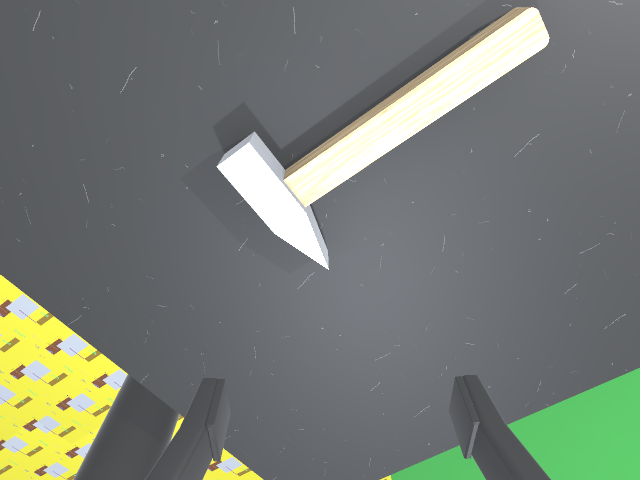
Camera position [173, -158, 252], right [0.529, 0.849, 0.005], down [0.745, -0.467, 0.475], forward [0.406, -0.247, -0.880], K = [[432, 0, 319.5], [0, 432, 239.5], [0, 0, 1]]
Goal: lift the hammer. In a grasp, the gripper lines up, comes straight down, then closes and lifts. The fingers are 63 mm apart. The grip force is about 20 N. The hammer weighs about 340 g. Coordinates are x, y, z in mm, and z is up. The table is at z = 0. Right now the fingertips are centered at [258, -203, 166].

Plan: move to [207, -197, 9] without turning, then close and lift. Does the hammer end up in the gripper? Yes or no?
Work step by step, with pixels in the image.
Open fingertips: [231, 109] and [346, 107]
Their height above the table: 9 mm
Way in: clear.
Between the pads: nothing. They close 6 mm to the side of it.
Answer: No

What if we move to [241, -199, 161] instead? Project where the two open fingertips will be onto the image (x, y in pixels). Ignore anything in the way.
[204, 337] and [434, 334]

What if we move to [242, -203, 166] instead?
[190, 358] and [426, 356]

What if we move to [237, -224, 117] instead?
[172, 280] and [341, 278]

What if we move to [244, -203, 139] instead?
[216, 304] and [411, 302]

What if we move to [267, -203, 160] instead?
[249, 398] and [457, 396]

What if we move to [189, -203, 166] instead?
[32, 205] and [322, 202]

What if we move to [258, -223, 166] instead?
[173, 421] and [388, 419]
